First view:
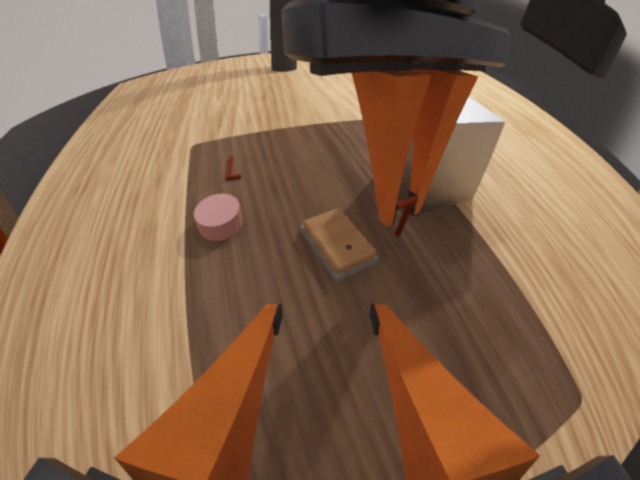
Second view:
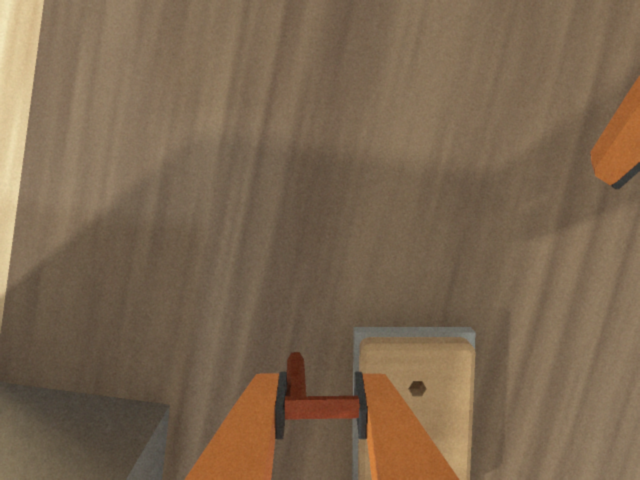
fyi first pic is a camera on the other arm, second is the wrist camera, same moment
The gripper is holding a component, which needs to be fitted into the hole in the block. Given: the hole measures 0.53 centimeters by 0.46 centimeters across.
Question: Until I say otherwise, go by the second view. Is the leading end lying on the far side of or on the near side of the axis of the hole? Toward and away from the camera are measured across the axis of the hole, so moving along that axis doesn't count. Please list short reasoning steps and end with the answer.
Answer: The second view: leading end at [295, 359], hole at [417, 388]
The first view: leading end at [397, 234], hole at [348, 247]
Let g be the gap along the axis, d the offset away from the second view's camera, and s the offset to the right in the second view
s ≈ -31.8 mm
In the second view it looks -19.0 mm out along the axis: 0.43 g + 0.88 d + 0.2 s = -19.0
In the first view it looks 14.0 mm out along the axis: 0.65 g + 0.49 d - 0.59 s = 14.0
Solving: g = 5.5 mm, d = -17.1 mm
So: near side
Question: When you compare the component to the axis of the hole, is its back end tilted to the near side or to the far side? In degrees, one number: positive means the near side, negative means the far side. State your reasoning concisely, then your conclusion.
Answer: Leading end at [295, 359]
30 mm back along its center line: [296, 396]
If it were straight, that would be at [290, 408]
The difference has a component of 10.6 px to the near side
At about 4.34 px/mm, that's 10.6 / 4.34 = 2.4 mm
Its back end leans asin(2.4 / 30) = 5° that way, so its leading end points to the far side
So: 5
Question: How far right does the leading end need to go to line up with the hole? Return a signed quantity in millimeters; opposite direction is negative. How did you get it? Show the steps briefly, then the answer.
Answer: Leading end at [295, 359], hole at [417, 388]
Gap along the axis ≈ 5.5 mm
Pushed straight in, it lands at [296, 352]
Its miss has a component of 112.4 px left
Scale that way ≈ 3.54 px/mm
Offset = 112.4 / 3.54 = 31.8 mm
So: 31.8
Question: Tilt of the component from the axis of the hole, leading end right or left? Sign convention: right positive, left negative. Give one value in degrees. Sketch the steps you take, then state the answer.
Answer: Leading end at [295, 359]
30 mm back along its center line: [296, 396]
If it were straight, that would be at [290, 408]
The difference has a component of 7.9 px right
At about 4.56 px/mm, that's 7.9 / 4.56 = 1.7 mm
Its back end leans asin(1.7 / 30) = 3° that way, so its leading end points left
So: -3
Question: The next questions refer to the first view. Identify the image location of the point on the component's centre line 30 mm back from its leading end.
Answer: [408, 207]
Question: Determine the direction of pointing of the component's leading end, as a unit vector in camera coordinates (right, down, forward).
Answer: [-0.05, 0.59, 0.81]
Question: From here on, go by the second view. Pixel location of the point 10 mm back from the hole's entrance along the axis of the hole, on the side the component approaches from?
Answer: [424, 404]
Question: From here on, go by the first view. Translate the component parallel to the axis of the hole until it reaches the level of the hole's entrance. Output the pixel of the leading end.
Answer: [395, 239]
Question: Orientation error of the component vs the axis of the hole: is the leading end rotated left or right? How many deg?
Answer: left, 2°
